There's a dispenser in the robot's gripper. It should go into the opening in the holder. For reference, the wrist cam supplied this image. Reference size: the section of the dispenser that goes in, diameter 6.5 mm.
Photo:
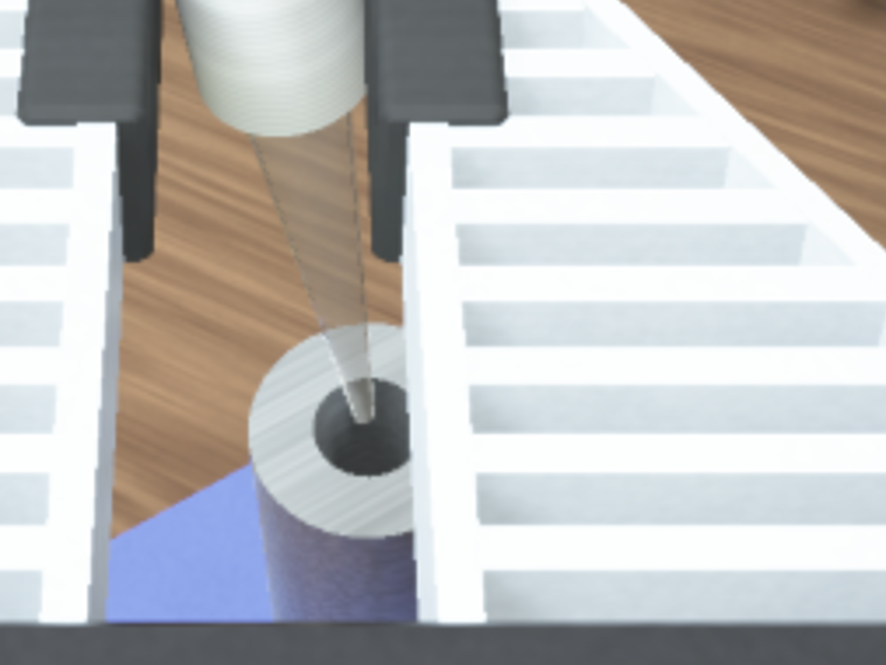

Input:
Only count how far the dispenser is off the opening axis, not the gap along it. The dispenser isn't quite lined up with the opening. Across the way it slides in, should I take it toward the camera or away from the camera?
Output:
away

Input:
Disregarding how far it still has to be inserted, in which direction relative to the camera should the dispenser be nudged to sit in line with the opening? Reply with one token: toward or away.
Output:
away

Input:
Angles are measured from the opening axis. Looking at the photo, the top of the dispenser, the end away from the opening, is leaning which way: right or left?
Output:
left
